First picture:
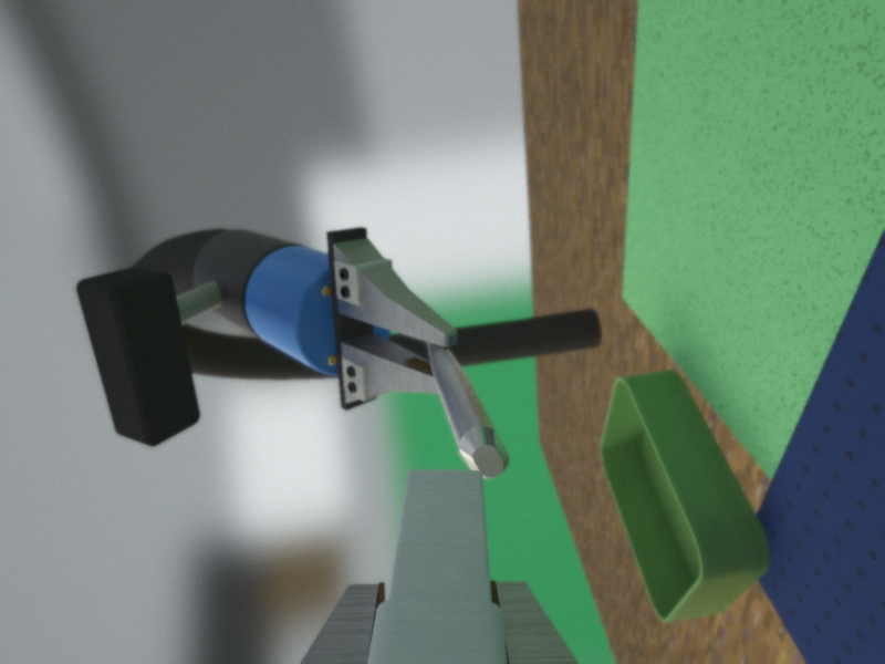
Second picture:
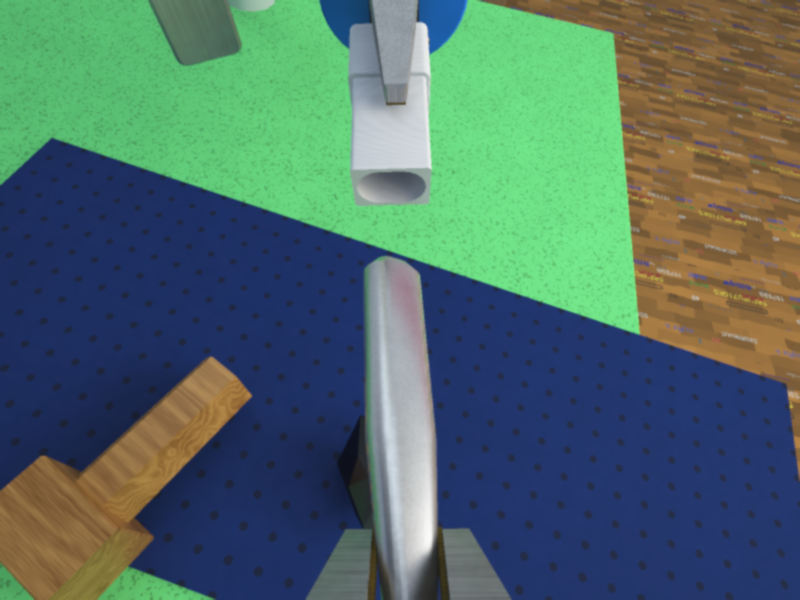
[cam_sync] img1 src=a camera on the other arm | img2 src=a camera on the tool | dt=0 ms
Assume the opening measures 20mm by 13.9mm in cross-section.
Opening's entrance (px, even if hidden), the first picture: x=445, y=512
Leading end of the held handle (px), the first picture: x=488, y=461
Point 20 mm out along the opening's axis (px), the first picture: x=446, y=462
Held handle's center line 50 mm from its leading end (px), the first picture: x=454, y=385
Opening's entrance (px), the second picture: x=391, y=187
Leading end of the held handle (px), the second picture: x=391, y=265
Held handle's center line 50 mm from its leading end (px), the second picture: x=400, y=430
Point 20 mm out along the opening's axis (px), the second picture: x=392, y=246
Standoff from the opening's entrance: 20 mm
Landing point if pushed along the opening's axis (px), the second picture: x=390, y=210
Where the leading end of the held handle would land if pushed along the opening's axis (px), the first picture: x=492, y=510
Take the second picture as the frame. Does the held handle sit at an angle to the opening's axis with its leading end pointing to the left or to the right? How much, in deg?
Left, 2 deg
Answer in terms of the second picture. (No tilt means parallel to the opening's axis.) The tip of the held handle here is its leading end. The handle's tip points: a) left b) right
a
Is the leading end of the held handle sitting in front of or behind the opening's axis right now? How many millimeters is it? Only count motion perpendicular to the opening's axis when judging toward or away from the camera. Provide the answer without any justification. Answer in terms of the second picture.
Behind, 11 mm
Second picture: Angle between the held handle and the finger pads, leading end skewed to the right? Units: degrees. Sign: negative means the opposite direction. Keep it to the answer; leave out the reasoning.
-3
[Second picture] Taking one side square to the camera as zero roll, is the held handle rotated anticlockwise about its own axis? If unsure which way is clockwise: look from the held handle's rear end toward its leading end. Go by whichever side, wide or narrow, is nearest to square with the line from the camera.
No
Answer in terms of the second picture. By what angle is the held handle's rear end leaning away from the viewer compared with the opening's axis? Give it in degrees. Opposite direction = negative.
-11
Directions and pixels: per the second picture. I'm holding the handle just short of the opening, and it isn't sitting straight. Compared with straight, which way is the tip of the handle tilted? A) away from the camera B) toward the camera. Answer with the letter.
A
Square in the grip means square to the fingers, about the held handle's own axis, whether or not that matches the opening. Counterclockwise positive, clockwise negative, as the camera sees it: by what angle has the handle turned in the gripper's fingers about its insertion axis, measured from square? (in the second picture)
-28°
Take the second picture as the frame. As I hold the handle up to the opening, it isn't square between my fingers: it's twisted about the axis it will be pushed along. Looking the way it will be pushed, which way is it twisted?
Clockwise
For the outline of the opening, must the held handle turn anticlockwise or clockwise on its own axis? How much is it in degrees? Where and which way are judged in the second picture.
Anticlockwise, 28 deg
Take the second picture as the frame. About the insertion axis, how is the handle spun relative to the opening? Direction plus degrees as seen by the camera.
CW 28°
